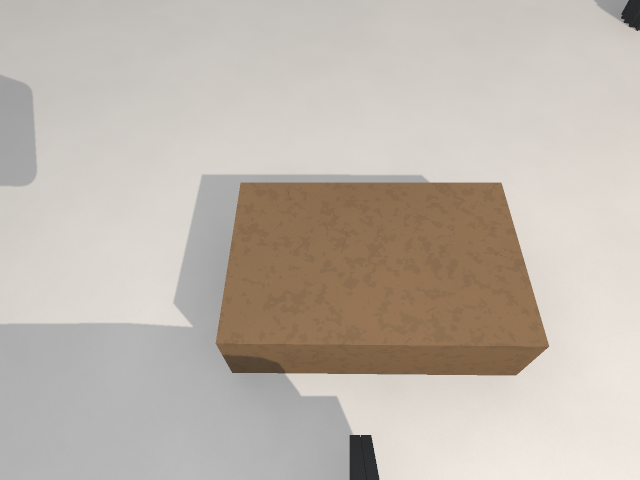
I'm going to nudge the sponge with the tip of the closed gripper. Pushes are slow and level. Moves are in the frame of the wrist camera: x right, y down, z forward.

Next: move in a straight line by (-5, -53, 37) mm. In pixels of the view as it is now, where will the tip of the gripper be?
(337, 276)

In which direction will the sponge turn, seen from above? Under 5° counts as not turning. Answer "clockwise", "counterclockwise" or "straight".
clockwise
